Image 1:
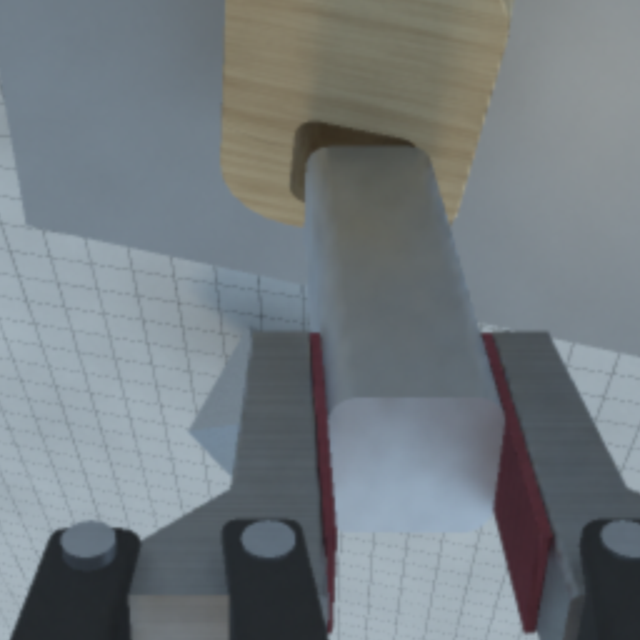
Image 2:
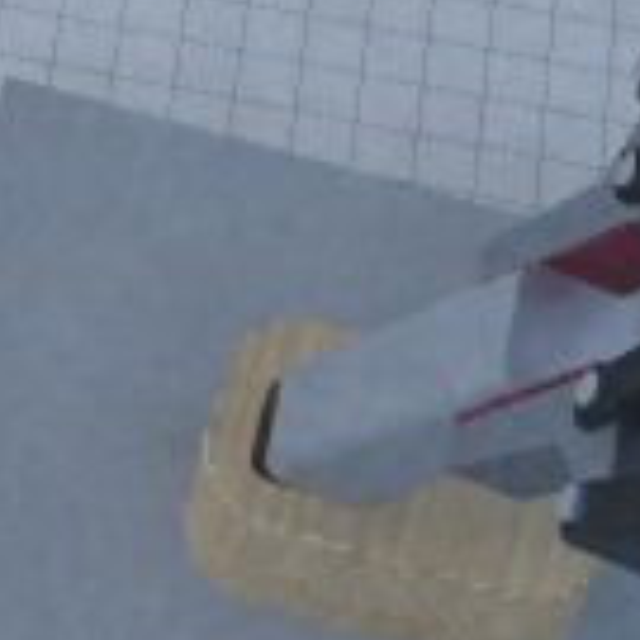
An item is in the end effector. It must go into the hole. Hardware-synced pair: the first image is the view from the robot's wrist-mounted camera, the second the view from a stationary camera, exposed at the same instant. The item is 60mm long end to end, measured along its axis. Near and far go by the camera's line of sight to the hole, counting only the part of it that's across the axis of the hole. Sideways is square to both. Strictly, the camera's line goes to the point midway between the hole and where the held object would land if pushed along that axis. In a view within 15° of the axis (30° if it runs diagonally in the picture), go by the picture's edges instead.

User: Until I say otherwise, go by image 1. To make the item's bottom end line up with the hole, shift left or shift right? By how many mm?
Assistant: left, 3.0 mm
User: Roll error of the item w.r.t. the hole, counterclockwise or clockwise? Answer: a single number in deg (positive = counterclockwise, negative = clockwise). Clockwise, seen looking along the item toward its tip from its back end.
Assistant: +5
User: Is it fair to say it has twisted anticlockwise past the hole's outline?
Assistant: Yes
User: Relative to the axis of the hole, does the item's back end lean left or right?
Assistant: right
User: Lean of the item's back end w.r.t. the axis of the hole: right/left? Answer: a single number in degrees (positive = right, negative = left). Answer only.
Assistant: +10
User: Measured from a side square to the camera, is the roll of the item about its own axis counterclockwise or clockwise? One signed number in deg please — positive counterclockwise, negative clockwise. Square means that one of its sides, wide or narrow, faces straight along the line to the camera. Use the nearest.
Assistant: -11
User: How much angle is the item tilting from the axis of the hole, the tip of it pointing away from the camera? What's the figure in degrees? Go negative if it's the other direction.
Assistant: +25
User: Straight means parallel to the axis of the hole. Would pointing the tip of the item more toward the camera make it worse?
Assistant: No
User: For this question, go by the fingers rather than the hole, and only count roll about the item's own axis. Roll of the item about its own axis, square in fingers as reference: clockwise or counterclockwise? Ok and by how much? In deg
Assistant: 0°
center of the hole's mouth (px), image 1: [353, 172]
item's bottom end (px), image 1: [366, 203]
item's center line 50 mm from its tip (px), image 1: [402, 411]
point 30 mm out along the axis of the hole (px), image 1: [311, 339]
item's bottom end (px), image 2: [328, 437]
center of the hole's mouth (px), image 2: [321, 440]
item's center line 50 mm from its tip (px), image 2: [528, 359]
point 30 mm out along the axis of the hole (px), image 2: [360, 325]
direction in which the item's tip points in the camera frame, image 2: [-0.37, 0.30, 0.88]
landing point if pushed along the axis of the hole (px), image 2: [321, 459]
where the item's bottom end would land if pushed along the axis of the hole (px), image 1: [373, 174]
